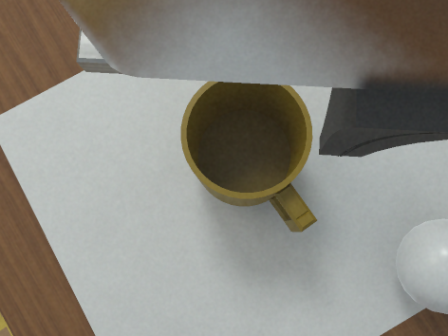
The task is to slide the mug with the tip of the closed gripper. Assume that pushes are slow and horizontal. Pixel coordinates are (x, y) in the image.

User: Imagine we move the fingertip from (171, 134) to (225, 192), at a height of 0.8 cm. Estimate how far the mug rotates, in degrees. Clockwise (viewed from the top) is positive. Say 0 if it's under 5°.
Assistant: -39
